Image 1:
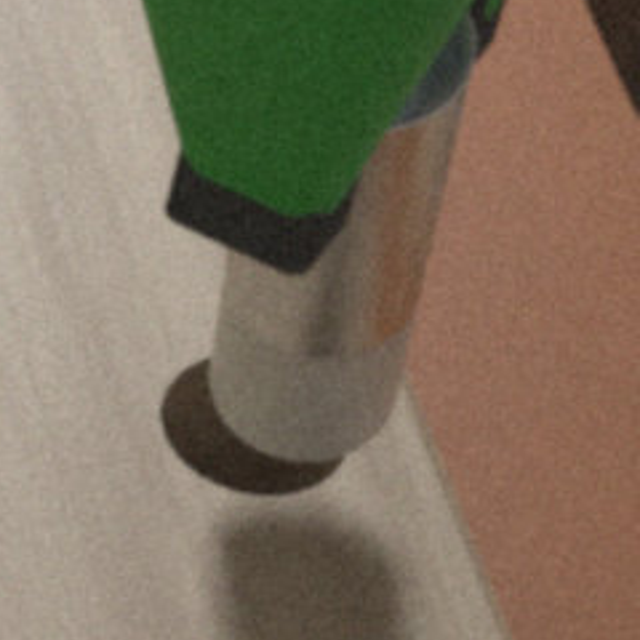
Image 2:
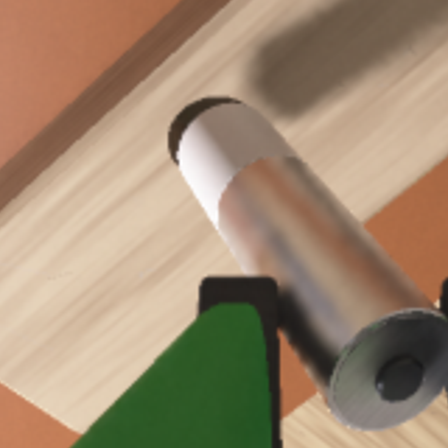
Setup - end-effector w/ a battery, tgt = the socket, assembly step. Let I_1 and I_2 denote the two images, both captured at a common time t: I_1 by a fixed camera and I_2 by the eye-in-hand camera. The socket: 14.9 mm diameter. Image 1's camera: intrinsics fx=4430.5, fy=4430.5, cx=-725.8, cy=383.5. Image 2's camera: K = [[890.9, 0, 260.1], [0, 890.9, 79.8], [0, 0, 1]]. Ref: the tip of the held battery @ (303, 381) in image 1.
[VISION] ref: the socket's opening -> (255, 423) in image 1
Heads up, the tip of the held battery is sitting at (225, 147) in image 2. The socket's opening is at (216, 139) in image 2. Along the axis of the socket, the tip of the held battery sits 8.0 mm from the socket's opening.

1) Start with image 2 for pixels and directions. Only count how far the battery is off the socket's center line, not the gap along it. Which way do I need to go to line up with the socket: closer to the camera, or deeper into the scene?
Deeper into the scene.

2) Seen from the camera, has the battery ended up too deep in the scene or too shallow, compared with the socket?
Too shallow

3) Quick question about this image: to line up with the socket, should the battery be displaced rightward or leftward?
It should be displaced leftward.

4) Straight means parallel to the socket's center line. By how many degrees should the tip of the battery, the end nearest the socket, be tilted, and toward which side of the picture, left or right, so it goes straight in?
15° to the right

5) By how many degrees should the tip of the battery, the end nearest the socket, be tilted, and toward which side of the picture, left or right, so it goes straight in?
15° to the right
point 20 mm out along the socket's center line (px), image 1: (301, 252)
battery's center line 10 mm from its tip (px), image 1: (314, 319)
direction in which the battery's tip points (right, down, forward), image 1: [0.12, 0.46, 0.88]
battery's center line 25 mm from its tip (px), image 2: (293, 238)
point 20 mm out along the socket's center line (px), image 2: (225, 211)
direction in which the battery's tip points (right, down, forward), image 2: [-0.36, -0.37, 0.86]
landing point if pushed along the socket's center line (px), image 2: (221, 122)
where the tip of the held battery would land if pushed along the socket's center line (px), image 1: (284, 447)
